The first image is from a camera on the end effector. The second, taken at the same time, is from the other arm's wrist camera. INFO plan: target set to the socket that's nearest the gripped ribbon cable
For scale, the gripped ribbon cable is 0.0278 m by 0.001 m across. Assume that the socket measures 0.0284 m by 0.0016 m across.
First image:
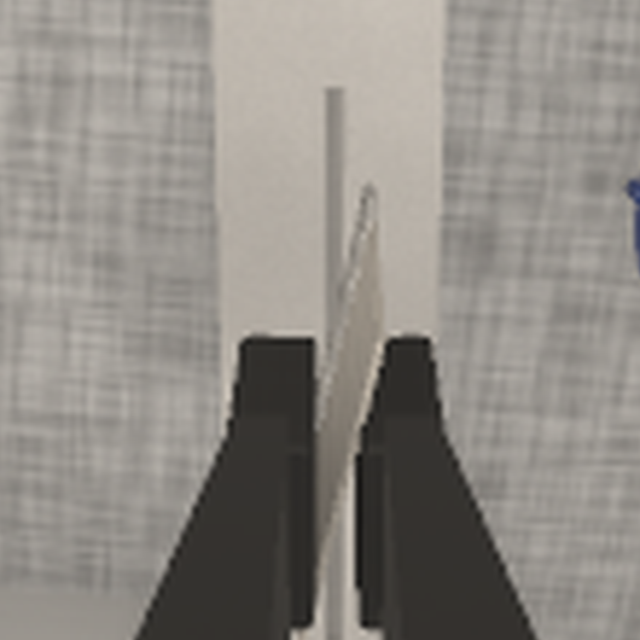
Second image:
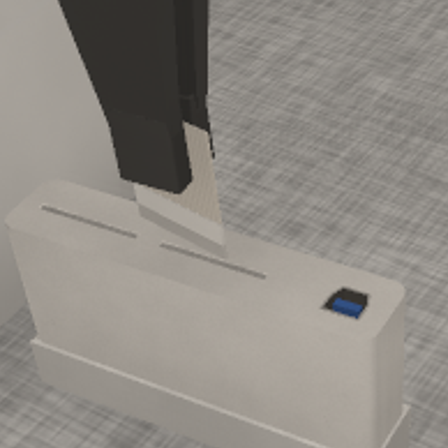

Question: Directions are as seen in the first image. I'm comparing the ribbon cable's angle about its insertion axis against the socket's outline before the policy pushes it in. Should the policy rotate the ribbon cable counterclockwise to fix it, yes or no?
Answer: Yes.
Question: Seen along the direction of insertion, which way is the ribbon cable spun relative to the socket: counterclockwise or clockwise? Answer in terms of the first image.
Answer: It's spun clockwise.
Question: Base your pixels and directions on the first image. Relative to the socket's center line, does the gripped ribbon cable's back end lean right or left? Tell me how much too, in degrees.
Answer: Right, 0.8°
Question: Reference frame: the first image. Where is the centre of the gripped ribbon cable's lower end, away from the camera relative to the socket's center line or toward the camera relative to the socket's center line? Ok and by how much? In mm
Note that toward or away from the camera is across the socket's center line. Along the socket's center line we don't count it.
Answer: Away, 7.0 mm
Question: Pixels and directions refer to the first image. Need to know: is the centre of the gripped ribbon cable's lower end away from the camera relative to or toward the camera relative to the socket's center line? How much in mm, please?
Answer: Away, 7.0 mm
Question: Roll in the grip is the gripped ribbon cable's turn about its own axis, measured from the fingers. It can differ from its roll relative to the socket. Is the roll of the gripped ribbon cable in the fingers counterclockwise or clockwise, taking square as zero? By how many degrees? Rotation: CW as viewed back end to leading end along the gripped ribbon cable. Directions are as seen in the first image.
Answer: Clockwise, 12.4°
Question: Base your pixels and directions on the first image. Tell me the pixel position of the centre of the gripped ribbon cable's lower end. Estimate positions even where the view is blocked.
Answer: (337, 320)
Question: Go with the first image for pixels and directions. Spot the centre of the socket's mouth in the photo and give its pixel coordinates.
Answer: (333, 233)
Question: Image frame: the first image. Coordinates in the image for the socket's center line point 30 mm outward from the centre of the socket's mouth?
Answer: (327, 362)
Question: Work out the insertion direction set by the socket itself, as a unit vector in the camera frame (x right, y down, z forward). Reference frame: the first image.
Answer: [0.01, -0.17, 0.98]
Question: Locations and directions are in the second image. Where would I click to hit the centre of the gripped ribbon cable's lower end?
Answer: (183, 236)
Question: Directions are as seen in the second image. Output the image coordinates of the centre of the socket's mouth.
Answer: (211, 259)
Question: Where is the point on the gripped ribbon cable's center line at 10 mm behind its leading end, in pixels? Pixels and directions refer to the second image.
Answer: (176, 201)
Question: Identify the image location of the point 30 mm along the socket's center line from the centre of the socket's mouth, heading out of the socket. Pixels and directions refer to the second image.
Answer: (197, 152)
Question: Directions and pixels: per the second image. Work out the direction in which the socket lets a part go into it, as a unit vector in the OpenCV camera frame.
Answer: [0.05, 0.70, 0.71]
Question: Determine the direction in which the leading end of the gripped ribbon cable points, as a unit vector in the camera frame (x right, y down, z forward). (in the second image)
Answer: [0.07, 0.70, 0.72]
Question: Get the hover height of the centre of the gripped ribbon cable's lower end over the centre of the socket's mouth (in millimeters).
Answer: 5.0 mm
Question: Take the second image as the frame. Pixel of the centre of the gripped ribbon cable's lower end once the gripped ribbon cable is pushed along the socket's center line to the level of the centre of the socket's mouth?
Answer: (185, 252)
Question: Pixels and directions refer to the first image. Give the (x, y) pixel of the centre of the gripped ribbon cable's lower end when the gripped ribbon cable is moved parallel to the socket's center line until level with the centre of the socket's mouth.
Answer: (338, 300)
